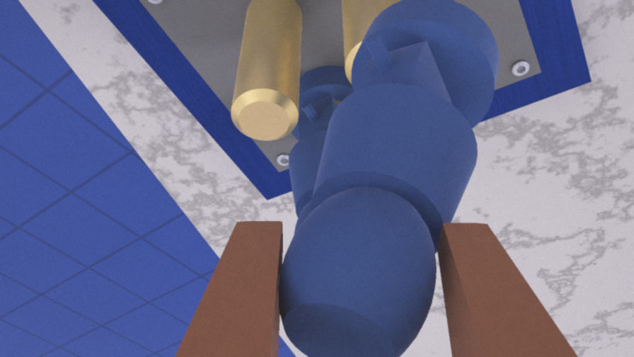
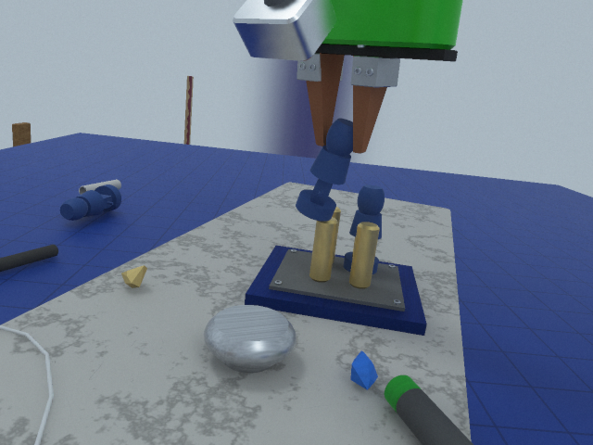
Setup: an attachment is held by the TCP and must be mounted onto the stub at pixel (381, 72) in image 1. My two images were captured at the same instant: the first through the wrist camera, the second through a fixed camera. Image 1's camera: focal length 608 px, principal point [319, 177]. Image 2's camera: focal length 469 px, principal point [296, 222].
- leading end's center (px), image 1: [428, 59]
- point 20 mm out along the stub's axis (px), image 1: [389, 132]
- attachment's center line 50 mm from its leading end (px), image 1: [372, 233]
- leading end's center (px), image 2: [313, 210]
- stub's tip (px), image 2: [327, 218]
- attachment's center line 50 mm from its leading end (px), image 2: [338, 148]
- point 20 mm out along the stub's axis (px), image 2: [331, 191]
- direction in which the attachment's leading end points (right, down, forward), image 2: [-0.32, 0.83, 0.45]
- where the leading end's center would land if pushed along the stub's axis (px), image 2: [312, 216]
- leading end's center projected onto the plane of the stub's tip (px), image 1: [426, 47]
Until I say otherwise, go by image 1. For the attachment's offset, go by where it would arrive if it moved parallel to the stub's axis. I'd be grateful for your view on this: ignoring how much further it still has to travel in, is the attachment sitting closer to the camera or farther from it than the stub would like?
closer
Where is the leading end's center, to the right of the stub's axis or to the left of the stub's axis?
right
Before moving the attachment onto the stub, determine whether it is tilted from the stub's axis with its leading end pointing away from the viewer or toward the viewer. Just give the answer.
away
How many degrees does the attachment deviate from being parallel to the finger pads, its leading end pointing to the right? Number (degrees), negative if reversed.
17.1
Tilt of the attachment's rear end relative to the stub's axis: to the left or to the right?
left
